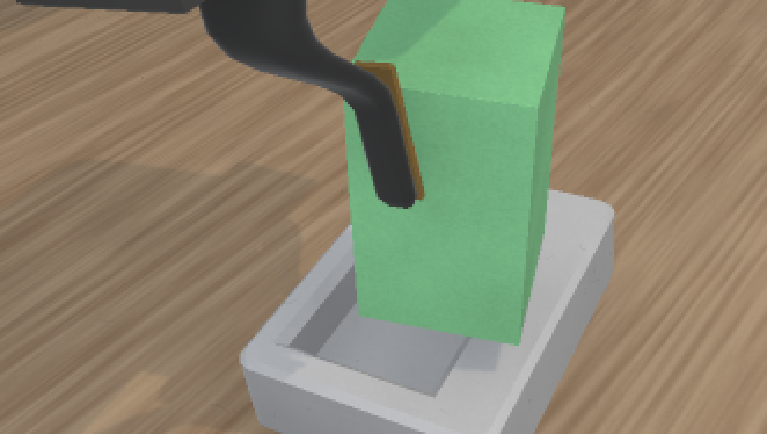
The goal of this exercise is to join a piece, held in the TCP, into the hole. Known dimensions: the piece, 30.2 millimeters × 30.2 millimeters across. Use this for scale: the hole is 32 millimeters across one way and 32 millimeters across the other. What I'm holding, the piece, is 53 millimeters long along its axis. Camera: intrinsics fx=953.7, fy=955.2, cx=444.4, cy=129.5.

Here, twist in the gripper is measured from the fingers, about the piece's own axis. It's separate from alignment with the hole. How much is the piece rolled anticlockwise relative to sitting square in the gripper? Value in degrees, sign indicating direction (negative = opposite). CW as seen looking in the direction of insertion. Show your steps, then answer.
Across its tip, its midline runs from (381, 259) to (532, 286)
Square in the fingers, that would run from (387, 248) to (527, 298)
So it's rolled about 13° anticlockwise
=> 13

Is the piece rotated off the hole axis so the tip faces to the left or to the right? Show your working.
Tip at (455, 272)
50 mm back along its center line: (459, 55)
If it were straight, that would be at (431, 48)
The difference has a component of 26.6 px to the right
At about 6.08 px/mm, that's 26.6 / 6.08 = 4.4 mm
Its back end leans asin(4.4 / 50) = 5° that way, so its tip points to the left
=> Left

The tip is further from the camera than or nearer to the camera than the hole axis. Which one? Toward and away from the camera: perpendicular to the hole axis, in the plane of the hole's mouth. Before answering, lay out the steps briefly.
Tip at (455, 272), hole at (395, 305)
Gap along the axis ≈ 9.5 mm
Pushed straight in, it lands at (459, 307)
Its miss has a component of 11.1 px nearer to the camera
Scale that way ≈ 3.53 px/mm
Offset = 11.1 / 3.53 = 3.1 mm
=> Nearer

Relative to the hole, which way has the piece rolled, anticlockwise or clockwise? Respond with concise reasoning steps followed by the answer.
Across its tip, its midline runs from (381, 259) to (532, 286)
Matched to the hole, that would run from (387, 248) to (527, 298)
So it's rolled about 13° anticlockwise
=> Anticlockwise

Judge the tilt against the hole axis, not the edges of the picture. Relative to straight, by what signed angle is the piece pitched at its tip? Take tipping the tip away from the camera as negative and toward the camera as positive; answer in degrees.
-4°

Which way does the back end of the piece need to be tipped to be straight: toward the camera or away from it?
The back end needs to be tipped away from the camera.

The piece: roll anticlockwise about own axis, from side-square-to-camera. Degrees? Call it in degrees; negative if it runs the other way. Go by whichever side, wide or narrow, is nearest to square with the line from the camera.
-12

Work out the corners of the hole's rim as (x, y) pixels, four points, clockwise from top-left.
(367, 238), (499, 274), (429, 386), (286, 338)

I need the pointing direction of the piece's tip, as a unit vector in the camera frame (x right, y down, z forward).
[-0.01, 0.80, 0.60]
